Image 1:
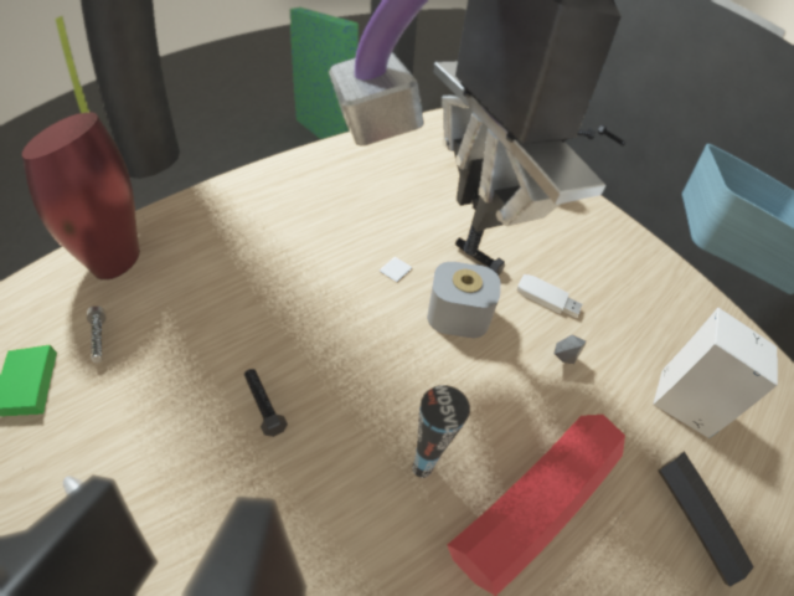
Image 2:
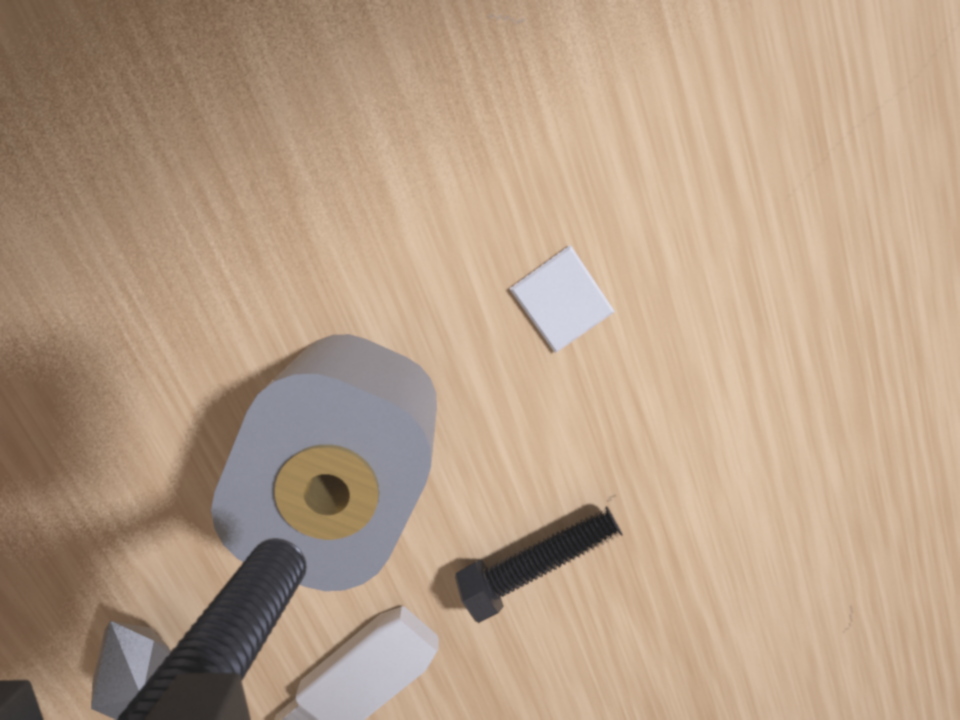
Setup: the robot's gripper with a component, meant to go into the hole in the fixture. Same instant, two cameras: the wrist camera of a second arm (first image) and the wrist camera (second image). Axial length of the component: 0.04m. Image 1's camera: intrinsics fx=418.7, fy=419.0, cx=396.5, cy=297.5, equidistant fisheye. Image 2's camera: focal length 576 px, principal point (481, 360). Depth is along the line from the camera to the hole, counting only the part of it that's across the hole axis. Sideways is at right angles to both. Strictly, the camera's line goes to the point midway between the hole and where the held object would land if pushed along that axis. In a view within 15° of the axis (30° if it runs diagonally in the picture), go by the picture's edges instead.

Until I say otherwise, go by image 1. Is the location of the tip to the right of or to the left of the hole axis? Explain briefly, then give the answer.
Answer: Tip at (470, 250), hole at (467, 279)
Gap along the axis ≈ 25.2 mm
Pushed straight in, it lands at (462, 281)
Its miss has a component of 4.4 px to the left
Scale that way ≈ 1.67 px/mm
Offset = 4.4 / 1.67 = 2.6 mm
=> Left

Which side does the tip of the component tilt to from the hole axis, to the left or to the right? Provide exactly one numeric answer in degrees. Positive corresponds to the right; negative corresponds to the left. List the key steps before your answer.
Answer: Tip at (470, 250)
10 mm back along its center line: (474, 238)
If it were straight, that would be at (473, 237)
The difference has a component of 0.8 px to the right
At about 1.86 px/mm, that's 0.8 / 1.86 = 0.4 mm
Its tail end leans asin(0.4 / 10) = 2° that way, so its tip points to the left
=> -2

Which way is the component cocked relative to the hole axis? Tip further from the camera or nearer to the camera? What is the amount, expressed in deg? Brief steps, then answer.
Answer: If it were straight, the component would be seen about 49° from end-on
It's seen about 43° from end-on
Its tail end leans 49 - 43 = 6° nearer to the camera, so its tip points further from the camera
=> 6° further

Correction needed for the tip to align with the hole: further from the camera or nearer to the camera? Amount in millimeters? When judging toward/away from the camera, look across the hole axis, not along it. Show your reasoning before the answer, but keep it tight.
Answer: Image 1: tip at (470, 250), hole at (467, 279)
Image 2: tip at (279, 562), hole at (326, 494)
Let g be the gap along the axis, d the offset away from image 1's camera, and s the offset to the right in image 1
s ≈ -2.6 mm
In image 1 it looks 16.0 mm out along the axis: 0.7 g + 0.71 d + 0.01 s = 16.0
In image 2 it looks -2.1 mm across the axis (right is positive): 0.99 d - 0.13 s = -2.1
Solving: g = 25.4 mm, d = -2.5 mm
=> 2.5 mm further

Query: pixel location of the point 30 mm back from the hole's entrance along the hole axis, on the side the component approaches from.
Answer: (477, 242)

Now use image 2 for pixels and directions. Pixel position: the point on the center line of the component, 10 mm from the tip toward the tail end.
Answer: (245, 611)

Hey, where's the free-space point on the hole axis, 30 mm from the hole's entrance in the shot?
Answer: (275, 608)

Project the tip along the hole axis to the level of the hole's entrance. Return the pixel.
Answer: (321, 477)
